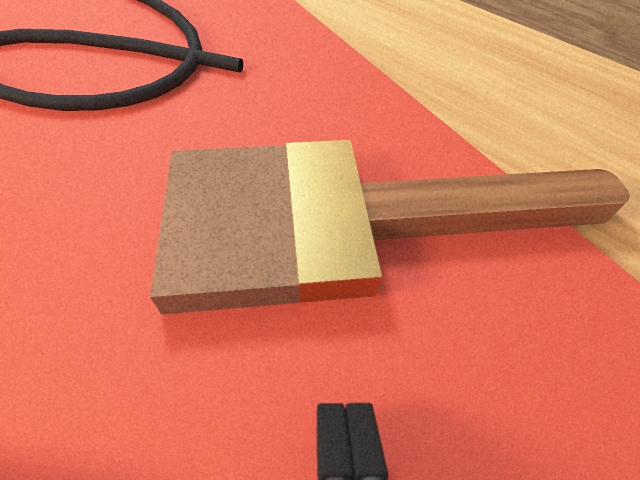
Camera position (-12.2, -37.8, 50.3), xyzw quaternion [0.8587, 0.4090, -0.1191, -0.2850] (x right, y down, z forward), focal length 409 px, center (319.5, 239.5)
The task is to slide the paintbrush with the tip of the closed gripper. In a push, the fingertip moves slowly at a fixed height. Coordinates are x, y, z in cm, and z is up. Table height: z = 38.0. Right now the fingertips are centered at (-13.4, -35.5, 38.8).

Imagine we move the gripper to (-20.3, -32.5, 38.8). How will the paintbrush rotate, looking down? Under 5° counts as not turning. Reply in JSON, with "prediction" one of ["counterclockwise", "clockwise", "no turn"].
{"prediction": "clockwise"}

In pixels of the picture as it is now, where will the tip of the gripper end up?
(282, 210)

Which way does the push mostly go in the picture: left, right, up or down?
up

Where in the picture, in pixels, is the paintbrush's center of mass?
(343, 212)
